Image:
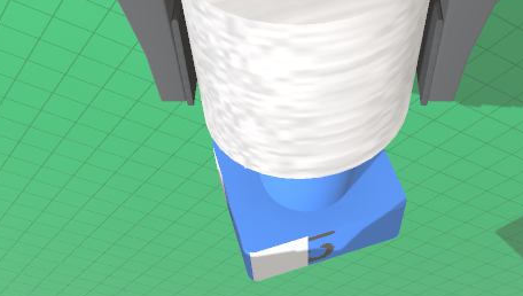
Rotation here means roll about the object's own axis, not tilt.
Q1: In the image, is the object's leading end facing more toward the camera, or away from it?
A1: away

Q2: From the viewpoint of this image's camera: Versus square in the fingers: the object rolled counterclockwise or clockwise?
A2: counterclockwise
